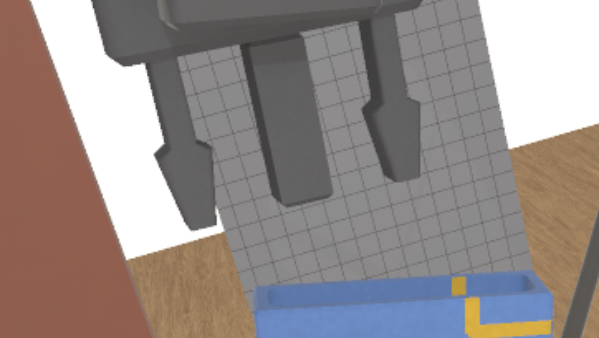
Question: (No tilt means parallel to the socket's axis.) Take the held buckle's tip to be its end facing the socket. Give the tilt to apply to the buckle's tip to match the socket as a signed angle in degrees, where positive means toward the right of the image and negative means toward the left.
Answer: -8°

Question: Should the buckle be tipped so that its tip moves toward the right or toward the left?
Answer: Its tip should move toward the left.

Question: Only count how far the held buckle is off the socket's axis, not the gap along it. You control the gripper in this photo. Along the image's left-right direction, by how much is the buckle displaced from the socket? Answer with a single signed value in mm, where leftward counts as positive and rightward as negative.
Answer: +9.9 mm

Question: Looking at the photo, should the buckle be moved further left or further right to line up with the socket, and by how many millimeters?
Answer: Further right, 9.9 mm

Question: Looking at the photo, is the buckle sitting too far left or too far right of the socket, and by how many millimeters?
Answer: Too far left, 9.9 mm
